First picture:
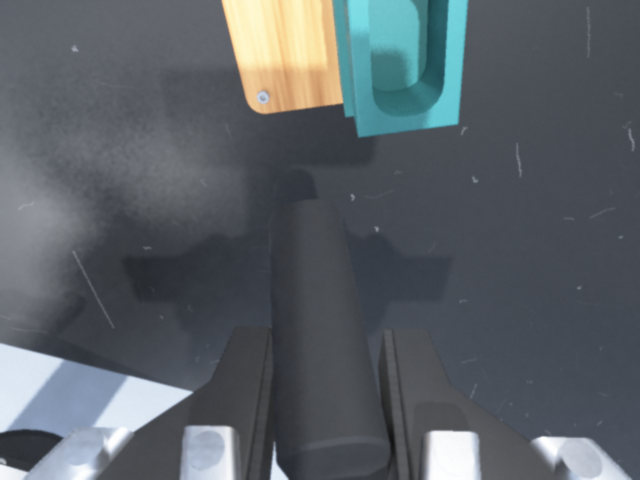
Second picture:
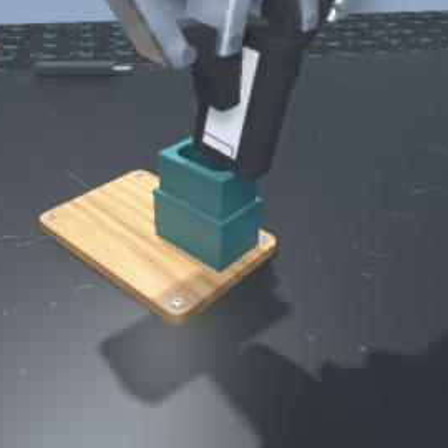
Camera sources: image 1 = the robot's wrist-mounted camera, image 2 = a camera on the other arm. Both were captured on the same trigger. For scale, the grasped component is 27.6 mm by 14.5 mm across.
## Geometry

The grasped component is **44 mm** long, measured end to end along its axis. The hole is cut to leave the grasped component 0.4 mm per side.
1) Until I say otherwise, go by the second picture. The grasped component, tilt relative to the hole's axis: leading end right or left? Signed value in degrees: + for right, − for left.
-9
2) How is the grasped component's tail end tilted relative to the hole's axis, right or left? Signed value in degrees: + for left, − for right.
-9
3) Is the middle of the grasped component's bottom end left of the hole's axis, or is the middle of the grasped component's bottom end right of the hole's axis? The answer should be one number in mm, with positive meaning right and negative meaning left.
8.2
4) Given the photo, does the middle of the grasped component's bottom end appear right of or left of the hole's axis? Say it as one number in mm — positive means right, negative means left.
8.2
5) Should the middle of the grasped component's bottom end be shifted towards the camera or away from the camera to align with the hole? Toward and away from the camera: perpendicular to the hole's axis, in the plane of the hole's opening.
away
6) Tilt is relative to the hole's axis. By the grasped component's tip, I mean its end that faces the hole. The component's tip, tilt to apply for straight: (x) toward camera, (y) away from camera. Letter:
x
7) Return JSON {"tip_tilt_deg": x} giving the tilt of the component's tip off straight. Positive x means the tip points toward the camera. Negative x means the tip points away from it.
{"tip_tilt_deg": -2}
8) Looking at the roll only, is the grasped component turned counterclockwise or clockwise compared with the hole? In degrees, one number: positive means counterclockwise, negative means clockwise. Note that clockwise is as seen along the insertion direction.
1
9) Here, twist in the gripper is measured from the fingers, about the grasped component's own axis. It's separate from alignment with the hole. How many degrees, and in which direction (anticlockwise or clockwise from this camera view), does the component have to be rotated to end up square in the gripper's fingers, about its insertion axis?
8°, clockwise
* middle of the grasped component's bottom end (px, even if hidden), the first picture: (311, 247)
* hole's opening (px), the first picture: (408, 48)
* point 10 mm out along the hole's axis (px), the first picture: (418, 62)
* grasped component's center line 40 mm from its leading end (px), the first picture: (336, 448)
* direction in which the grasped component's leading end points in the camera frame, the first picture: [-0.11, -0.71, 0.69]
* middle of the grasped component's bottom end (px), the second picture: (229, 157)
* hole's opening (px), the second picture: (207, 156)
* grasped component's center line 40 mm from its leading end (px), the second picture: (256, 36)
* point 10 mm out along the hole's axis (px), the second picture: (207, 134)
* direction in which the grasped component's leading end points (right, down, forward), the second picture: [-0.17, 0.83, 0.54]
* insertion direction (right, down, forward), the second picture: [-0.02, 0.86, 0.51]
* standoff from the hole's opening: 20.7 mm
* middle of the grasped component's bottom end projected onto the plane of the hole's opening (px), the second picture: (227, 210)
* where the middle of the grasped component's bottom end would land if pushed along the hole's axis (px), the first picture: (311, 195)
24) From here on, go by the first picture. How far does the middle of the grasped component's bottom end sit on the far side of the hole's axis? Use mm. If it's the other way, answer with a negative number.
28.8
